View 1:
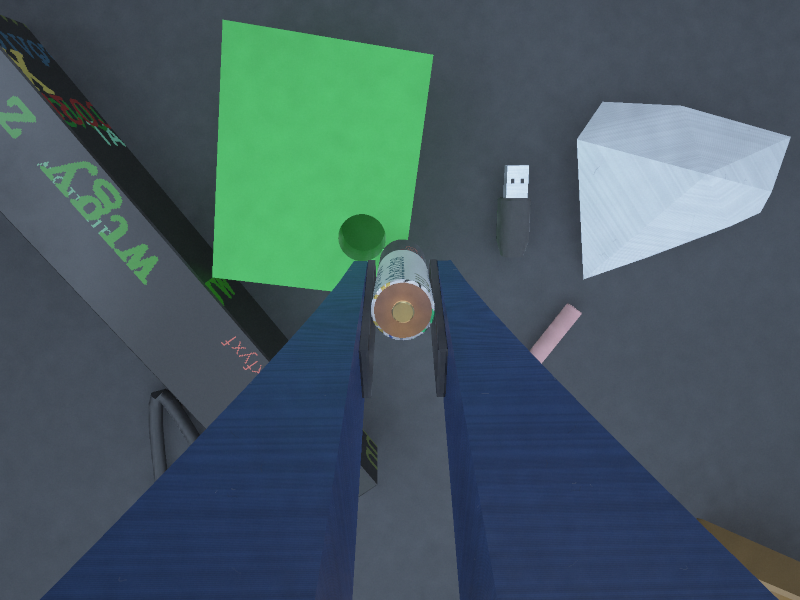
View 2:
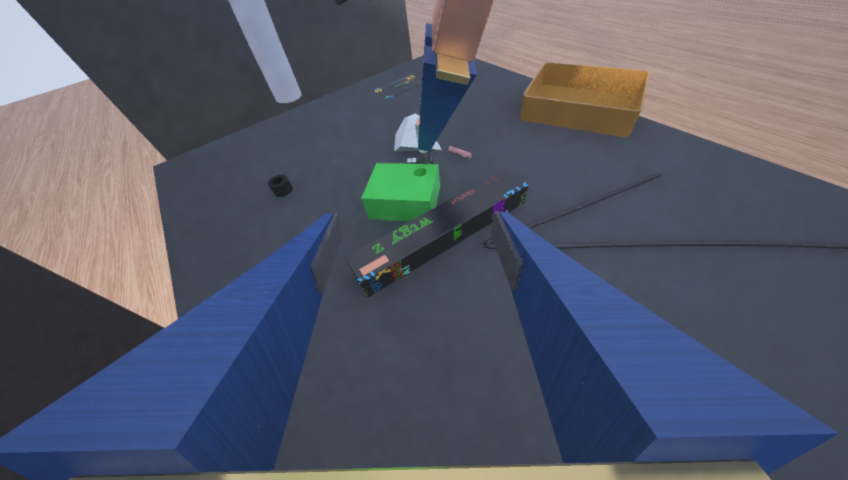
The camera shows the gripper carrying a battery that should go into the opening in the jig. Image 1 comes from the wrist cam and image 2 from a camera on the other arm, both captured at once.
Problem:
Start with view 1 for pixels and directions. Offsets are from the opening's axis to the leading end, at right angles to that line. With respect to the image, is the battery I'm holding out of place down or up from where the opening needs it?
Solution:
down
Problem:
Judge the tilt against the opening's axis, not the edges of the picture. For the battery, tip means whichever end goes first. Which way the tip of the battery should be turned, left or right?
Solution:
It should be turned to the left.
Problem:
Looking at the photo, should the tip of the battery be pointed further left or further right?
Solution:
It should be pointed further left.
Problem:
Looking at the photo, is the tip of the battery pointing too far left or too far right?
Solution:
It's pointing too far right.
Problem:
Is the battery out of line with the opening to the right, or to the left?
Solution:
right
